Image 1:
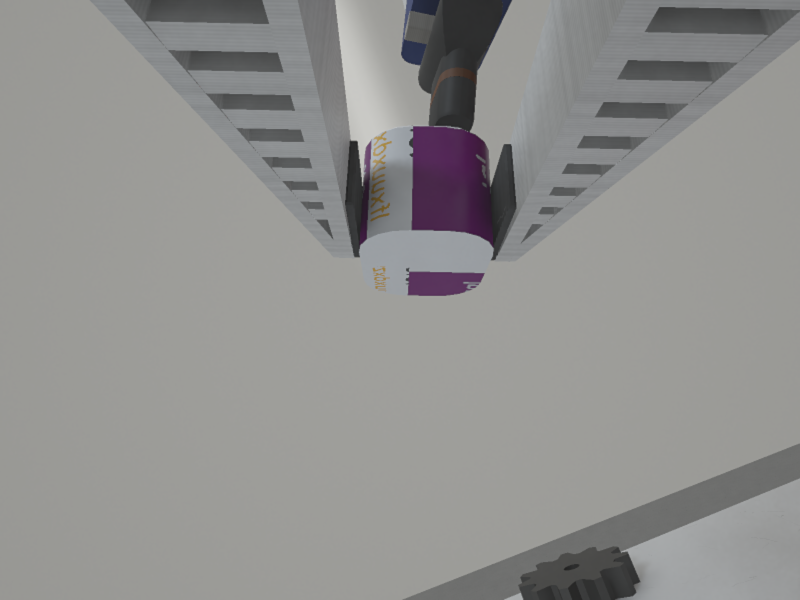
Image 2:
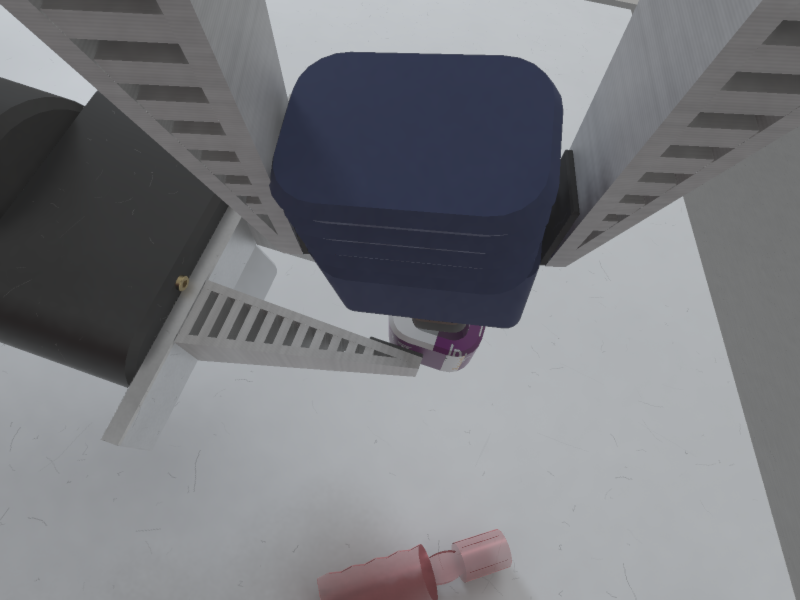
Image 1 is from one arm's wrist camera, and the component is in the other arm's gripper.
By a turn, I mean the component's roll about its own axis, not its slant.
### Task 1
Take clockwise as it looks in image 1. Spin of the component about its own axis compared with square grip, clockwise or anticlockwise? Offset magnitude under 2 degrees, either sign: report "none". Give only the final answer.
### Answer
anticlockwise
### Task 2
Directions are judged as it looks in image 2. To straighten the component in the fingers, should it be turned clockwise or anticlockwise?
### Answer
anticlockwise
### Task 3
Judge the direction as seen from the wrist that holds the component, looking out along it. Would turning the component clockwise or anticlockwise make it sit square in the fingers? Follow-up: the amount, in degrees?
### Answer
6.5 degrees anticlockwise
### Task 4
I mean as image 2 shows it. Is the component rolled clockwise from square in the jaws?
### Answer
yes
